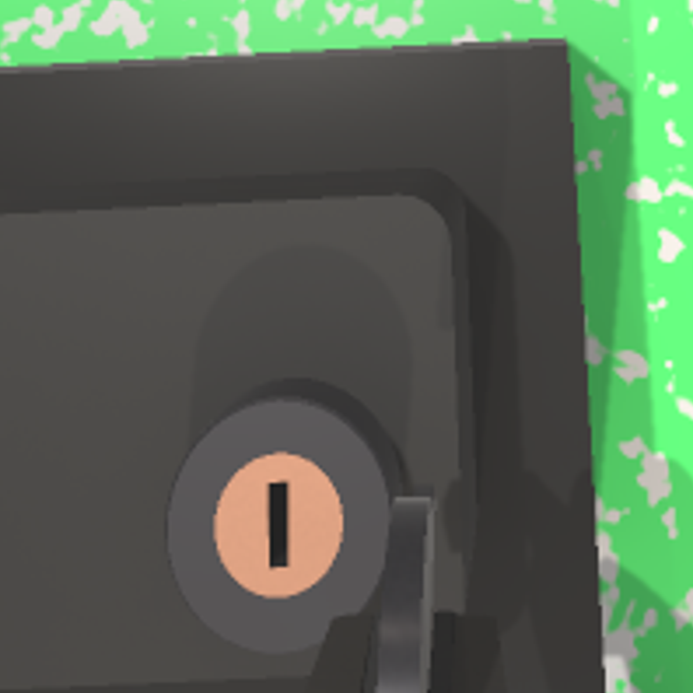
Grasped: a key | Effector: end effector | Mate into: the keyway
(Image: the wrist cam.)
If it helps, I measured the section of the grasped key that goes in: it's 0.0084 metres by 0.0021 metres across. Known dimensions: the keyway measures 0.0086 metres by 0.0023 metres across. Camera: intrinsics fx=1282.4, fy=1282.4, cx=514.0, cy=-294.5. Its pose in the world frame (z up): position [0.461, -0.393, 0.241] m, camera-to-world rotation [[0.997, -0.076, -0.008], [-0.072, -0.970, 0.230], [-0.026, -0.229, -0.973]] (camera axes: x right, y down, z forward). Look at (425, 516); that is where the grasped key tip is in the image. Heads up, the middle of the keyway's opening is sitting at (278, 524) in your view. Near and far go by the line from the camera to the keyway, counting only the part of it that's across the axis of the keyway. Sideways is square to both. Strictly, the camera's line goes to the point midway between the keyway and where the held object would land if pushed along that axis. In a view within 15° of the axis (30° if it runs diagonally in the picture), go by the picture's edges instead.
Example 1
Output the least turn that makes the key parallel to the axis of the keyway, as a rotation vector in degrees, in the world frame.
[-1, -3, 0]
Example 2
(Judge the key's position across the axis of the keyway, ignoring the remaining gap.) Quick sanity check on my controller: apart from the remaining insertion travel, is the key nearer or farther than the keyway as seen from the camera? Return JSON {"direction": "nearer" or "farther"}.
{"direction": "nearer"}
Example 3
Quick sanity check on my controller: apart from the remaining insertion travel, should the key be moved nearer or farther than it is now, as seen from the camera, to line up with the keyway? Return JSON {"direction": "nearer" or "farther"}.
{"direction": "farther"}
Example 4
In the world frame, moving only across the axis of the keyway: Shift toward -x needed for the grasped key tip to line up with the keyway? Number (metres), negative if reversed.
0.017
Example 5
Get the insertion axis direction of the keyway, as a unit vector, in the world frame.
[0.00, 0.00, -1.00]
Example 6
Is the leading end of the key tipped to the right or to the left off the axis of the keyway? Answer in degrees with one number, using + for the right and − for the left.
-3
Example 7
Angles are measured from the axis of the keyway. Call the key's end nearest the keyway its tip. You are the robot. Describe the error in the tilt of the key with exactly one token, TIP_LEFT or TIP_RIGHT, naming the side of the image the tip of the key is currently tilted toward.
TIP_LEFT
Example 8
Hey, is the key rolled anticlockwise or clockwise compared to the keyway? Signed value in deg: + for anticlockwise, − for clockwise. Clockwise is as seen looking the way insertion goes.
-3
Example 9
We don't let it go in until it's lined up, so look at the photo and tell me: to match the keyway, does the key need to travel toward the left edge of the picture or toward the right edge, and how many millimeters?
Toward the left edge, 15 mm
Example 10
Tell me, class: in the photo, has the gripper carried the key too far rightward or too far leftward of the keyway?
It has carried it too far rightward.
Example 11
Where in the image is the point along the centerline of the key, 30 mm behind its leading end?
(411, 650)
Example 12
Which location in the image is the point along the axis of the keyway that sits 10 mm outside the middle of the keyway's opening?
(259, 562)
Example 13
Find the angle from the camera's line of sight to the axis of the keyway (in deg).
22°
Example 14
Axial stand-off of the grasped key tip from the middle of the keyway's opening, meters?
0.002 m
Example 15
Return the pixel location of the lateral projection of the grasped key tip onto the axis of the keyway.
(276, 529)
